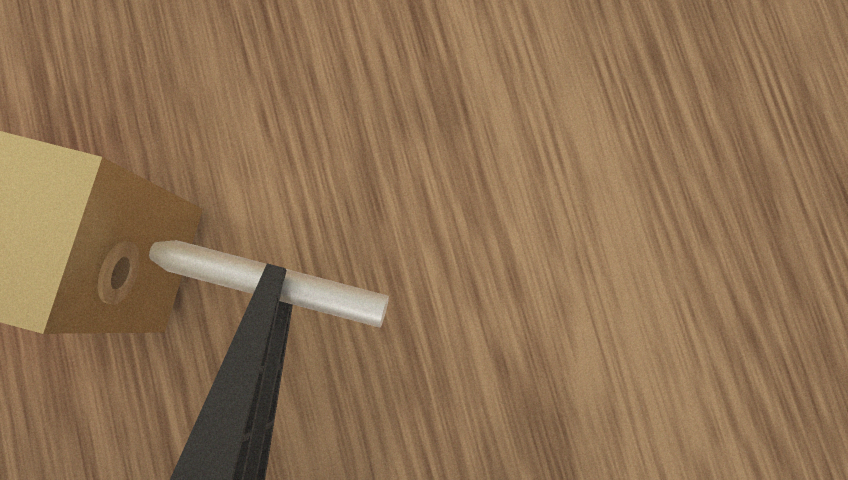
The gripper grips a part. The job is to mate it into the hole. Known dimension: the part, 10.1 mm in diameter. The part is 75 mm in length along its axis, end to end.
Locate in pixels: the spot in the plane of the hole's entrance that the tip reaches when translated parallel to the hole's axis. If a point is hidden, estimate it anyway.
(129, 244)

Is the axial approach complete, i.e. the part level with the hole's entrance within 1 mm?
No

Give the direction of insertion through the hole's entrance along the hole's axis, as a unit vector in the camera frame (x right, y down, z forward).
[-0.97, -0.25, 0.05]

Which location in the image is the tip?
(154, 250)

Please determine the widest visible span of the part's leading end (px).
18 px

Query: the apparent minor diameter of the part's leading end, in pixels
8 px

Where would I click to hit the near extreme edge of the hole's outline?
(113, 271)

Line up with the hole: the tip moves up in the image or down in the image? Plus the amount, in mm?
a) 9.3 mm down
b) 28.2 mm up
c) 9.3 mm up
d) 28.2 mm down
a

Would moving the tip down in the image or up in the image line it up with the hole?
Down

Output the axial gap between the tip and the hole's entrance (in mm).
8.3 mm

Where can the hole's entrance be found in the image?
(121, 273)

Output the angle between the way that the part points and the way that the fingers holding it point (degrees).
90°

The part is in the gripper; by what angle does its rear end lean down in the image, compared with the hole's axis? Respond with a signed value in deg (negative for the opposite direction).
0

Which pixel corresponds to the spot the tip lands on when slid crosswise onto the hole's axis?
(146, 279)
